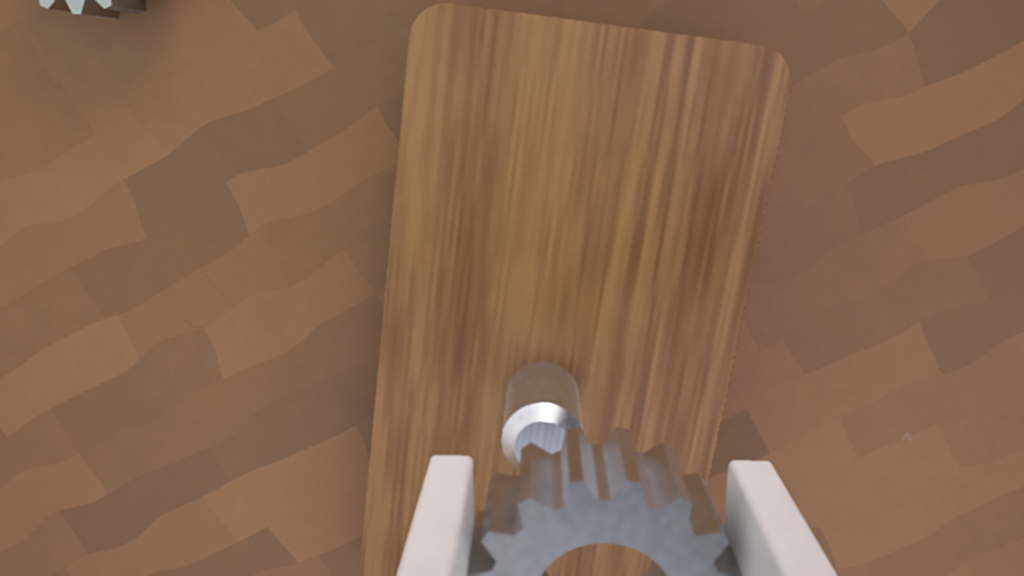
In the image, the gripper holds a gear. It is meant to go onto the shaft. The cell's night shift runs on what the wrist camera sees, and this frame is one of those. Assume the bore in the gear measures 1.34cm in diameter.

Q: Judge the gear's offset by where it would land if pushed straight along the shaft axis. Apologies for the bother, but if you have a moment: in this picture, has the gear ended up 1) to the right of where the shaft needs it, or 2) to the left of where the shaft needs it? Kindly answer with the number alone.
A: 1
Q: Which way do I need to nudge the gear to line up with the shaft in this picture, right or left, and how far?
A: Left, 6 mm
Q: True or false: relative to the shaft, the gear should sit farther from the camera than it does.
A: True
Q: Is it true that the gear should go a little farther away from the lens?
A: Yes
